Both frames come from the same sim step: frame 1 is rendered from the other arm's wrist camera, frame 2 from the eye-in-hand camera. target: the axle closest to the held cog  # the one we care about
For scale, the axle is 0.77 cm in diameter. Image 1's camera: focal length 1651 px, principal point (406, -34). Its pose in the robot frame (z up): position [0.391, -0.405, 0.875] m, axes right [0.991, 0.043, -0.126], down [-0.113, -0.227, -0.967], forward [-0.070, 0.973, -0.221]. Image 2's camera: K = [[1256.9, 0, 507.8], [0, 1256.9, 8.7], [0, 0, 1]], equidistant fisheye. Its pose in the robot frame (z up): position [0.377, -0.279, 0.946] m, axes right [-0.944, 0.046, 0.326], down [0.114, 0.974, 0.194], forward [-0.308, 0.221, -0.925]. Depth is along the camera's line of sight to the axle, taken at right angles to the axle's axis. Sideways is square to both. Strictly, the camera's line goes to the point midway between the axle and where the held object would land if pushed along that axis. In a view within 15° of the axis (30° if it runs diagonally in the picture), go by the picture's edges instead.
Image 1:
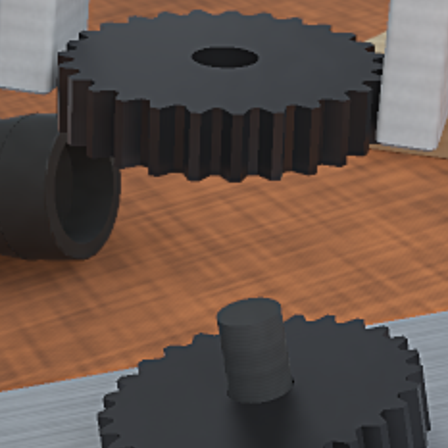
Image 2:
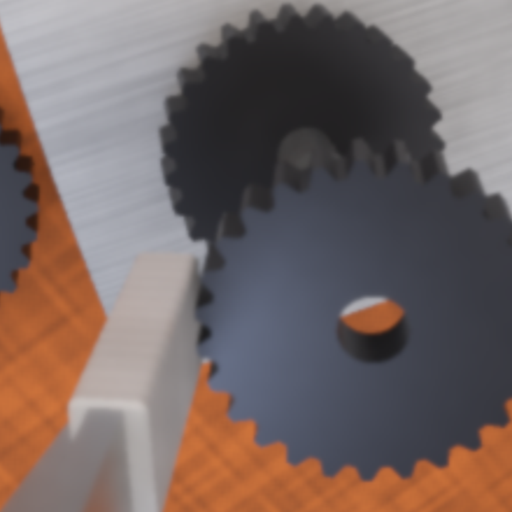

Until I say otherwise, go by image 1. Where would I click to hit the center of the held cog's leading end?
(222, 119)
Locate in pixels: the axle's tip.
(248, 311)
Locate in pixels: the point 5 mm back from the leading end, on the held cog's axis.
(224, 80)
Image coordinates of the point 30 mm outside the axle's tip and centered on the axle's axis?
(210, 71)
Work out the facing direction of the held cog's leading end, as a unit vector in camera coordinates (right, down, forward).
[-0.06, 0.96, 0.26]
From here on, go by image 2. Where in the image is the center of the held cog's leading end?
(370, 301)
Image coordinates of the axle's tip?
(319, 179)
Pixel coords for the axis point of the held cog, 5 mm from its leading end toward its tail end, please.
(372, 319)
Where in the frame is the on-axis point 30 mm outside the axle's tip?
(372, 268)
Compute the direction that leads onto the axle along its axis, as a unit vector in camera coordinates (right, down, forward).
[-0.33, -0.19, 0.93]
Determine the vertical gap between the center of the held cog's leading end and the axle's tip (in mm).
21.6
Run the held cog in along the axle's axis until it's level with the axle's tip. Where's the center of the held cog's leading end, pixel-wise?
(333, 234)
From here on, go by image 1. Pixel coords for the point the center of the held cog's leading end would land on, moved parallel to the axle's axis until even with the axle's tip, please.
(248, 284)
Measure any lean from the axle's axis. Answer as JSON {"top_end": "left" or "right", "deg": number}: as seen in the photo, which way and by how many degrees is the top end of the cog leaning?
{"top_end": "right", "deg": 10}
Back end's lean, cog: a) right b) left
a
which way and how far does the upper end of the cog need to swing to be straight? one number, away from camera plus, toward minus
+4°
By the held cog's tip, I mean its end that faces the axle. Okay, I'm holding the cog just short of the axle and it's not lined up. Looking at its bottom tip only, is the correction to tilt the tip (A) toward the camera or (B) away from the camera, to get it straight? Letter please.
A
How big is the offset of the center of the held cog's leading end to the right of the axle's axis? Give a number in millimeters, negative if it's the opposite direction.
+0.5
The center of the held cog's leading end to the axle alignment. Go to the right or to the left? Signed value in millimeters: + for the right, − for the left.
-0.5
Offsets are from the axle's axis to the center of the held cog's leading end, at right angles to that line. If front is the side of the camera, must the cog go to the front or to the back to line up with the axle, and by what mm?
To the front, 8.0 mm.
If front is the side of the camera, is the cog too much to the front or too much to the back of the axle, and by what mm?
Too much to the back, 8.0 mm.
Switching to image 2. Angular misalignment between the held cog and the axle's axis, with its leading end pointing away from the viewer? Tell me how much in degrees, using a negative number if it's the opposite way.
+6
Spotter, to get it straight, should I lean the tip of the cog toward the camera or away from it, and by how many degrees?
Toward the camera, 6°
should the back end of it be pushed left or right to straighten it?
right
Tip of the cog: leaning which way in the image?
Right
